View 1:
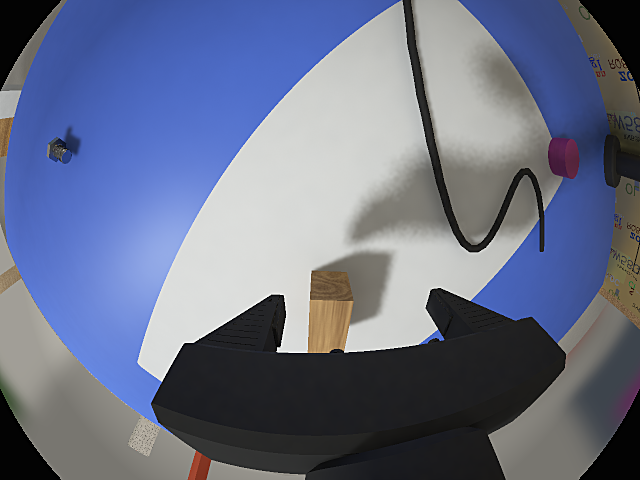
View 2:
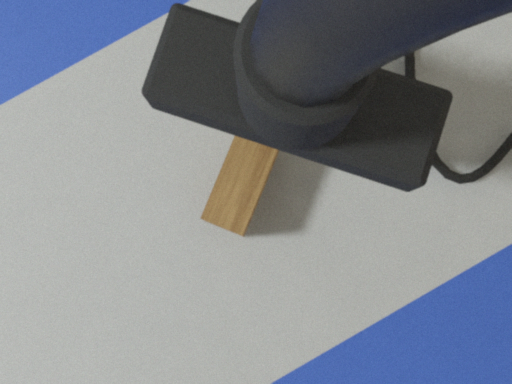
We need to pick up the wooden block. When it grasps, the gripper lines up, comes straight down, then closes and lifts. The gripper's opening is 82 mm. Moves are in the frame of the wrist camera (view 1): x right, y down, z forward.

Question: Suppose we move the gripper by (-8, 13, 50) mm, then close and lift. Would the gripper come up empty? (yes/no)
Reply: no
